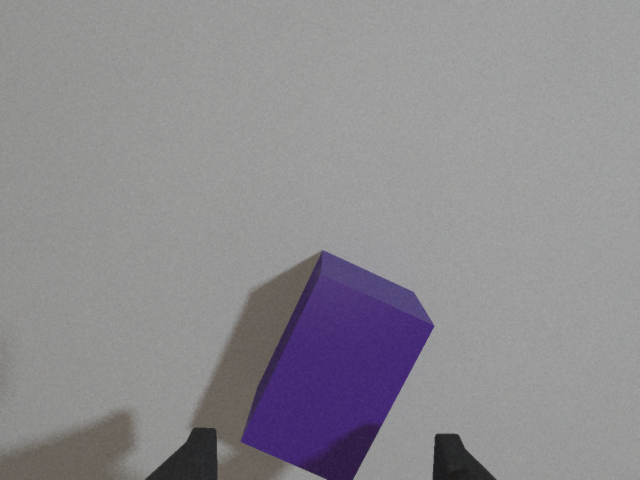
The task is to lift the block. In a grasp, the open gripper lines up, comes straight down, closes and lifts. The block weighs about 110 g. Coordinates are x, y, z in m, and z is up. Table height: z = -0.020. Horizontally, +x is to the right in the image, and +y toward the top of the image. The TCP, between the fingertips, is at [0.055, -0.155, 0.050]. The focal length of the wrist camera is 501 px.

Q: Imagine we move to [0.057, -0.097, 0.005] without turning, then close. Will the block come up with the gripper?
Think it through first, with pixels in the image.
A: Open fingertips: [245, 240] and [420, 243]
Their height above the table: 0.025 m
Way in: clear.
The fingers overlap it by 0.015 m from their tips.
They meet a corner or a slope.
That's too steep for friction to hold.
Answer: No
